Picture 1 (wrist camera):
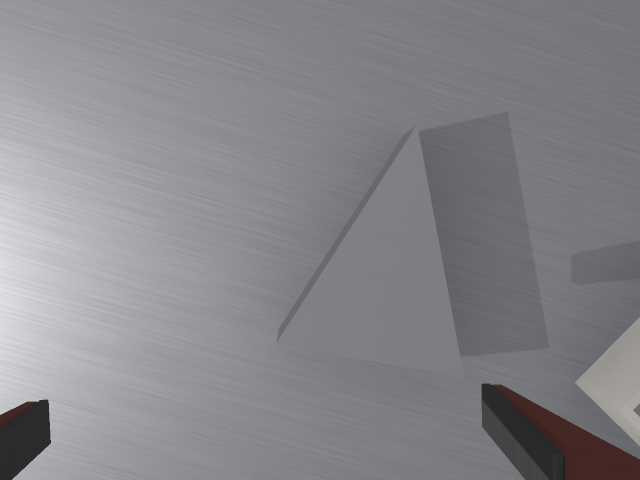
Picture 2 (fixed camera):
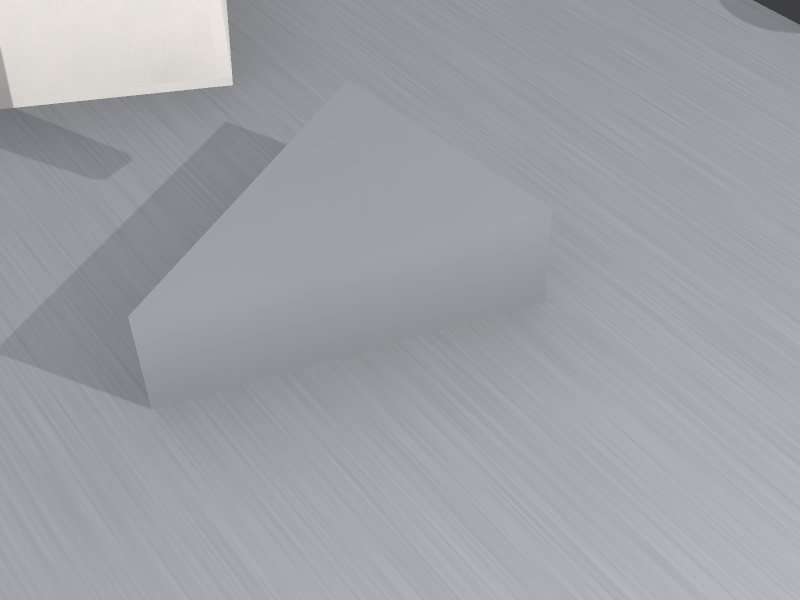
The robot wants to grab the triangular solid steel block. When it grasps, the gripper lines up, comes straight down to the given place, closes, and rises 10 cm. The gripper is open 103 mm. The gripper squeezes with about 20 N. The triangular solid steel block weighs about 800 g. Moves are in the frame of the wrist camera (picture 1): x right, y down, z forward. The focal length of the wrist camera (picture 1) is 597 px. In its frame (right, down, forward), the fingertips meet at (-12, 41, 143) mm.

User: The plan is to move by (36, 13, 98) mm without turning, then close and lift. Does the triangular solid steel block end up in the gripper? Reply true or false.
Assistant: false

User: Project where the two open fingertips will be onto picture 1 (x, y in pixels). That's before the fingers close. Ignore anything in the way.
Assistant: (251, 379) and (505, 370)

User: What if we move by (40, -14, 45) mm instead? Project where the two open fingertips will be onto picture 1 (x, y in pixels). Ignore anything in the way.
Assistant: (243, 332) and (569, 321)

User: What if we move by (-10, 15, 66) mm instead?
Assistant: (108, 407) and (403, 396)
